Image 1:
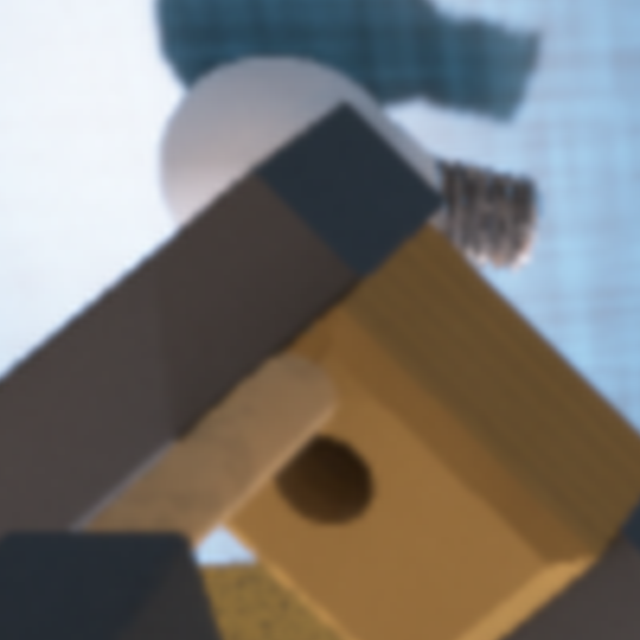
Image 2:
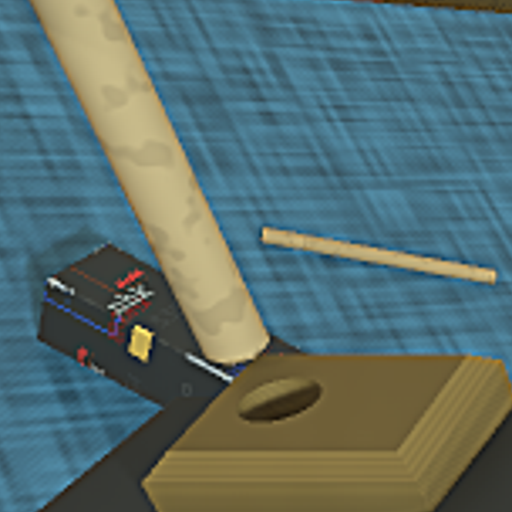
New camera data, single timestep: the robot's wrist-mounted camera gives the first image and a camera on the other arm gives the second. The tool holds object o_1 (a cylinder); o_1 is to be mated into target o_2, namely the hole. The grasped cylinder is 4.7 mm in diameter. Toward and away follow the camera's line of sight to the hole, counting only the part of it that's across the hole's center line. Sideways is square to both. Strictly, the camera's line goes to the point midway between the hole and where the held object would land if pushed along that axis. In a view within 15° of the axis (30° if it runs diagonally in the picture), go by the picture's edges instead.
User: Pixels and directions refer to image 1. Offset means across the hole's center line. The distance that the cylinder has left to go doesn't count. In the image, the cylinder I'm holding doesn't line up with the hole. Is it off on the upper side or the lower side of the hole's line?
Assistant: upper

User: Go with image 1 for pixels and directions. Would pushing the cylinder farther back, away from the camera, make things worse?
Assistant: No
